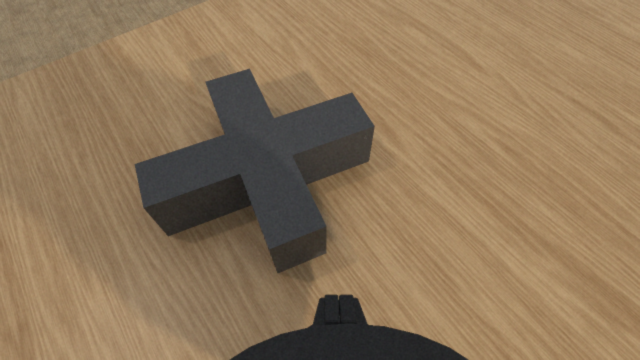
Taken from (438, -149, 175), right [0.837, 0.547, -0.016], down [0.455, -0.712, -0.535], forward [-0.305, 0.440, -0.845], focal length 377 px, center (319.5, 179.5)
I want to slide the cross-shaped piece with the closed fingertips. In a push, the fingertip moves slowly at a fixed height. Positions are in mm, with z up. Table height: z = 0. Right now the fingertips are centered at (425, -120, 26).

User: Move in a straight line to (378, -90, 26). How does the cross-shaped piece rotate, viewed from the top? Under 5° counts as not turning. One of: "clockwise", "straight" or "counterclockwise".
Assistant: straight

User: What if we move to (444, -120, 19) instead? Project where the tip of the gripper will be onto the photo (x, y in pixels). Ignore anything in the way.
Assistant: (380, 352)

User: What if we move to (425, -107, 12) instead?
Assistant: (353, 300)
